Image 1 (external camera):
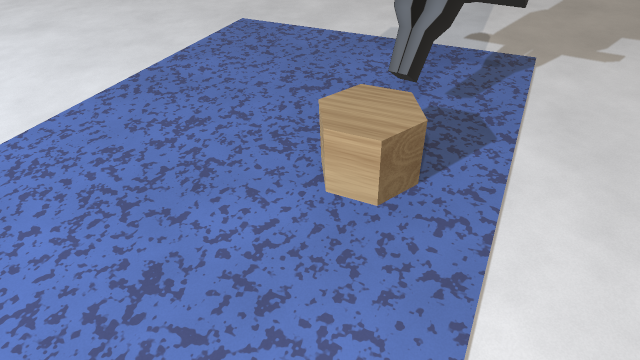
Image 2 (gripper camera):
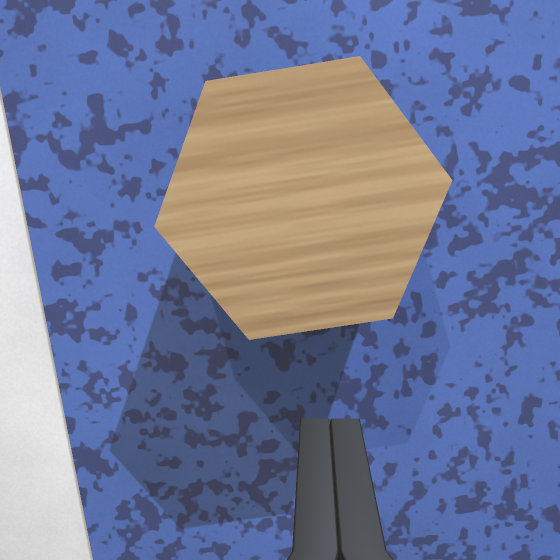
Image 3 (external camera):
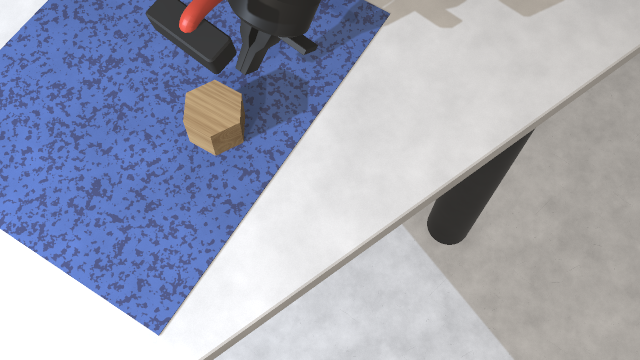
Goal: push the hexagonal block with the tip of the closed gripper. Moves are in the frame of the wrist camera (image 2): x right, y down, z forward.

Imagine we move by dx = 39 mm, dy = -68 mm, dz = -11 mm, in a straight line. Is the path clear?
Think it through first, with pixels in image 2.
Path of the gripper's tip: (327, 443) to (531, 112)
Height above the table: 35 mm to 35 mm
After 25 mm, a finger hits the hexagonal block at (363, 321).
Answer: No.

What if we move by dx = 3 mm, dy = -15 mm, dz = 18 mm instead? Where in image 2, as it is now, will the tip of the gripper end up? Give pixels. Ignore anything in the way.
(334, 362)
